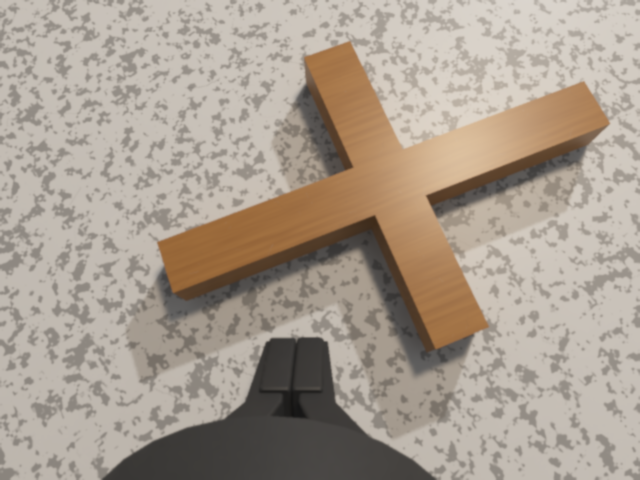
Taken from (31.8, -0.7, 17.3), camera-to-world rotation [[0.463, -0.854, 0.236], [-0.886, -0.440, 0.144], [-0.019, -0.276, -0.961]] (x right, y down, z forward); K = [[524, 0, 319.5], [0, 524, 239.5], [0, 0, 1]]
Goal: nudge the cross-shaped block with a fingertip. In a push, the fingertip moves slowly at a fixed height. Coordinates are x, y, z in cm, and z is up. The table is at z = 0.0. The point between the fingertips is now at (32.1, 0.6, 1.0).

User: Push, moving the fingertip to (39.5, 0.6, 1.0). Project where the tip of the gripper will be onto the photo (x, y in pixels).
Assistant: (401, 160)

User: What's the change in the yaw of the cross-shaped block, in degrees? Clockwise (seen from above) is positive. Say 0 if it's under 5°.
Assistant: 0
